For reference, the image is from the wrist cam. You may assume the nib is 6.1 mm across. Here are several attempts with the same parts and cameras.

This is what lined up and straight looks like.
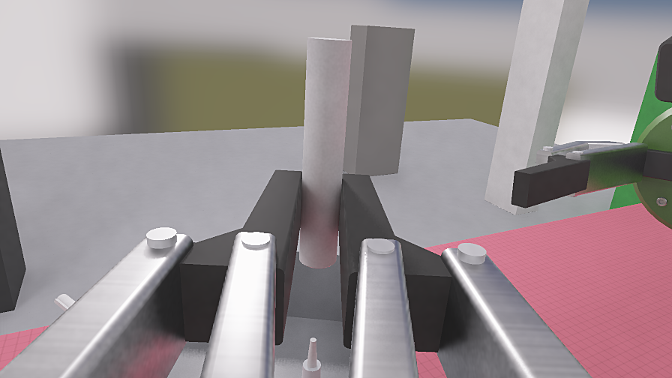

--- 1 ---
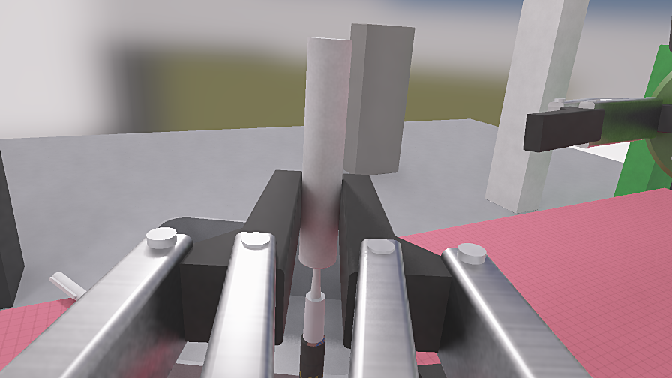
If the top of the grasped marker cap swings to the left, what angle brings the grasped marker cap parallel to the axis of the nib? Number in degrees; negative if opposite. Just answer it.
0
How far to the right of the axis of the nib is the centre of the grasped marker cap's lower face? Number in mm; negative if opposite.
0
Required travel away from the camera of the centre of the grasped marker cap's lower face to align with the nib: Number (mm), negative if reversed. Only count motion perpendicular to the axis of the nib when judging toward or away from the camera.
0
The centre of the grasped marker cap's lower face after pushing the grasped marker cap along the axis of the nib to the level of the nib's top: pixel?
(317, 267)
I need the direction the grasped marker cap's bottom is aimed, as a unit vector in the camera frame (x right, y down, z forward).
[-0.06, 0.94, 0.34]
